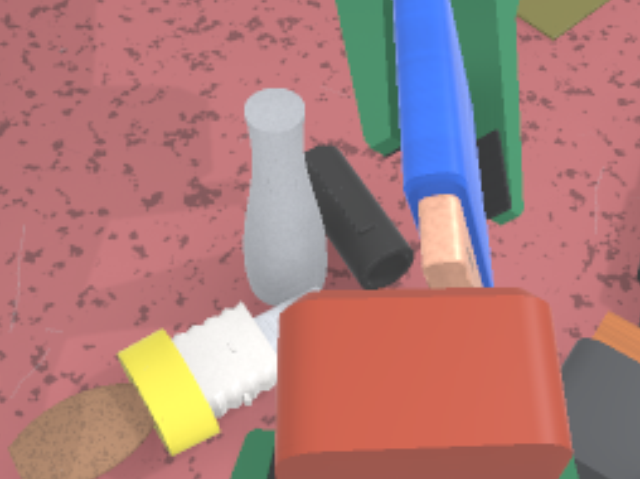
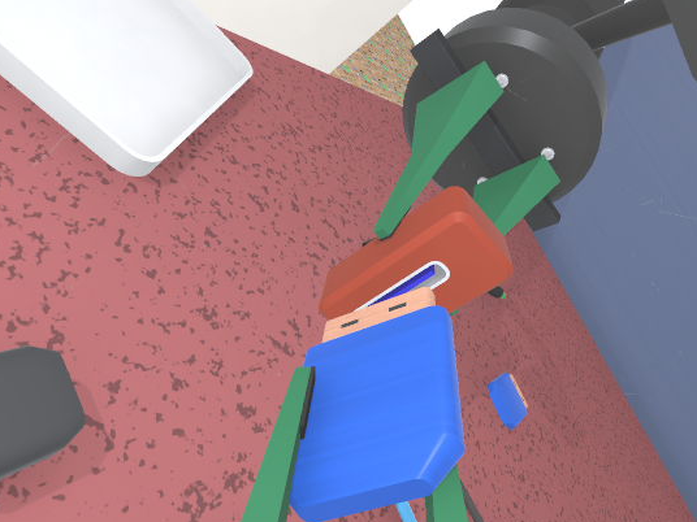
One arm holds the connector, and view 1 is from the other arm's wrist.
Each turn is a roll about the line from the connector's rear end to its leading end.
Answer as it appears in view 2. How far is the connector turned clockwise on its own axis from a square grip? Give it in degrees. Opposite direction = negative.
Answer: -30.2
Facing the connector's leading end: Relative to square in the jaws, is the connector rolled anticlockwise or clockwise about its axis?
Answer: Clockwise
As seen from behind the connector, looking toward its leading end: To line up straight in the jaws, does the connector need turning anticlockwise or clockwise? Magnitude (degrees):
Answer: 30.2 deg clockwise
